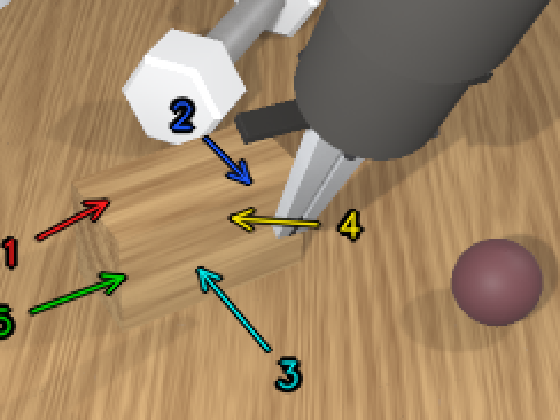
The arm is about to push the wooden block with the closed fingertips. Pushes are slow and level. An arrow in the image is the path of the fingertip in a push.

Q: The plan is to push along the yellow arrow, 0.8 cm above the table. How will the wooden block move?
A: It slides, and turns counterclockwise by about 5° (seen from above).
